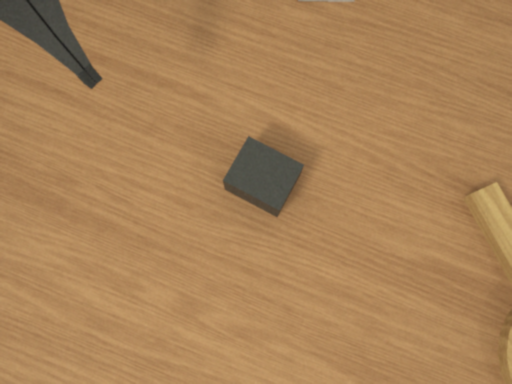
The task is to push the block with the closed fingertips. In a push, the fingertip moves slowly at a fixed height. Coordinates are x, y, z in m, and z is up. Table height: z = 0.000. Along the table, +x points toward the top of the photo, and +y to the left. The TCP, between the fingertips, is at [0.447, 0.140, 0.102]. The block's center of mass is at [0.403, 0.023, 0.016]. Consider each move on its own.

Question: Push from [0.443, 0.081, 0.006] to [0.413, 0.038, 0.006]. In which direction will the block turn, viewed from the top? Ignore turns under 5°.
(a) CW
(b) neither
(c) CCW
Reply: b

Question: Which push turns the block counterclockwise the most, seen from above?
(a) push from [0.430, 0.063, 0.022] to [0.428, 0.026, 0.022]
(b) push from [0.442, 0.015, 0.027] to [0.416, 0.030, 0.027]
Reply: (b)
